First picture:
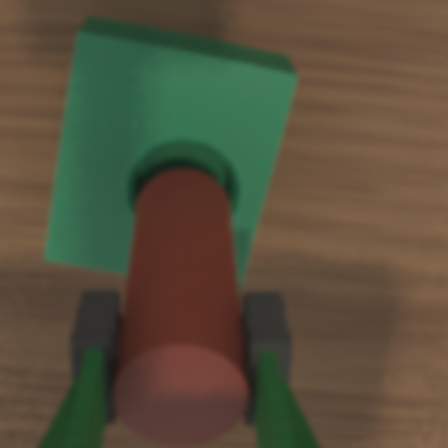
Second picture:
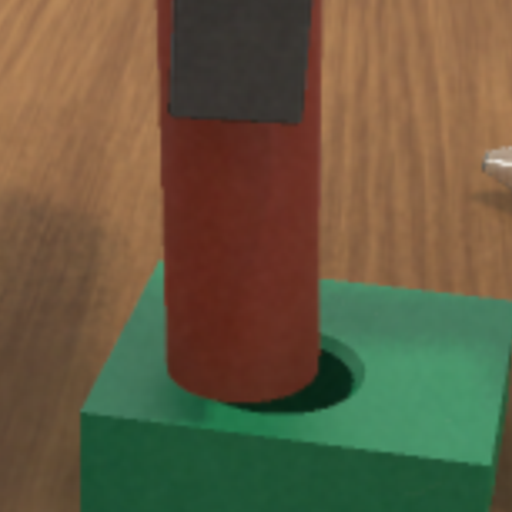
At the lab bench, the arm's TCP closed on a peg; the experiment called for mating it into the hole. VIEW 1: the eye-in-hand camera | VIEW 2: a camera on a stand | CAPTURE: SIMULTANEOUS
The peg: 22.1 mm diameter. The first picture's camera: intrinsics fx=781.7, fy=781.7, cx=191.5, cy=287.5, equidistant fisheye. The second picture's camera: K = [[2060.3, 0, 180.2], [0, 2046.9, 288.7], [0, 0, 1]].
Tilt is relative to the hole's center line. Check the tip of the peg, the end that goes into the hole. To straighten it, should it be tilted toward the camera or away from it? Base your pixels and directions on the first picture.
Away from it
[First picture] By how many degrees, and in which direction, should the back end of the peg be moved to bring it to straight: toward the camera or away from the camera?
2.1°, toward the camera
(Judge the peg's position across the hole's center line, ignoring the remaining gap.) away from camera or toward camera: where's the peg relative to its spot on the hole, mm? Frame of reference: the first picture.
away from camera, 4.9 mm
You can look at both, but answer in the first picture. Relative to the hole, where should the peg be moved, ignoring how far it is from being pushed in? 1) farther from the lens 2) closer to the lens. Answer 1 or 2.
2
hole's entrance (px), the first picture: (183, 192)
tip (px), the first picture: (183, 212)
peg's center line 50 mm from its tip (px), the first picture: (181, 341)
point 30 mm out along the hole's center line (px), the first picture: (182, 253)
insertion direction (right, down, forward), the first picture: [0.00, -0.51, 0.86]
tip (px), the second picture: (242, 364)
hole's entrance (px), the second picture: (275, 368)
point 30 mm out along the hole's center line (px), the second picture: (284, 181)
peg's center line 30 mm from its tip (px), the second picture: (240, 176)
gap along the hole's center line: 0.6 mm
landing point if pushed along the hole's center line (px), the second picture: (242, 367)
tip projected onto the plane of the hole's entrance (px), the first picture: (183, 211)
